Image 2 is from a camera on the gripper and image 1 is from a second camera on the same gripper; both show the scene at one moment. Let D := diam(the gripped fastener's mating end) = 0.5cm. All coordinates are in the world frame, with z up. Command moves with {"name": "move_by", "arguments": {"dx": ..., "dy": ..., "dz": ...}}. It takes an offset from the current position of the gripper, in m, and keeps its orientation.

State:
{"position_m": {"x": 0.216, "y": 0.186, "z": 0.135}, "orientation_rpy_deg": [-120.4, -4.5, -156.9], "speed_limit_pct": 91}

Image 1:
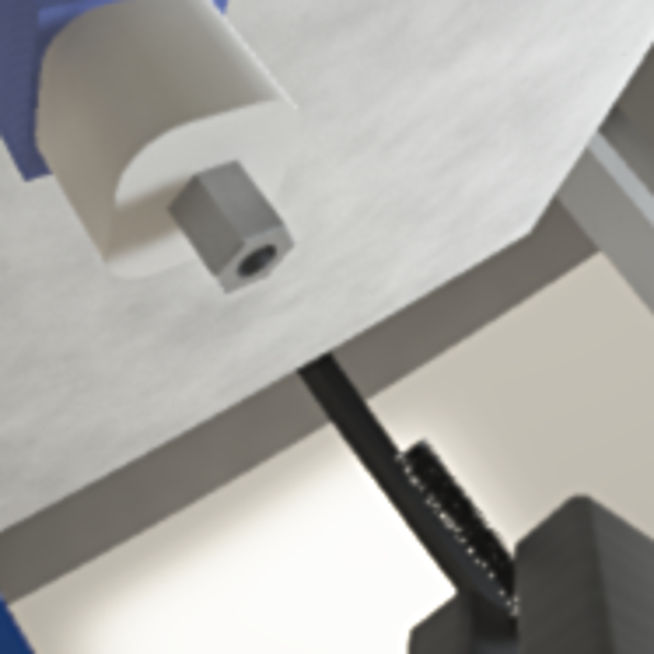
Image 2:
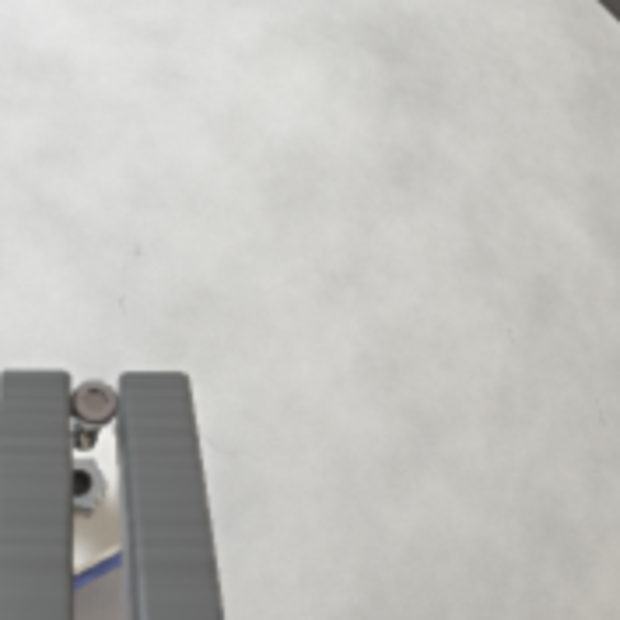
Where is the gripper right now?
{"x": 0.216, "y": 0.186, "z": 0.135}
